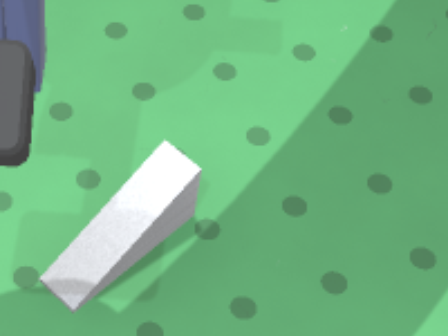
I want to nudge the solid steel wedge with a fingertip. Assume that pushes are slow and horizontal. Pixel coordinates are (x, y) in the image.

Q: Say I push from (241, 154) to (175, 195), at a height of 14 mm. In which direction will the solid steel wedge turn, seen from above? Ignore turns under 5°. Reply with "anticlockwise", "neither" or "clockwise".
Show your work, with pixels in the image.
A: In the image, it goes mostly left.
The center of mass is at (136, 219).
The push's line passes through the center of mass.
Pushing left, through the center of mass, slides it with almost no turn.
Answer: neither
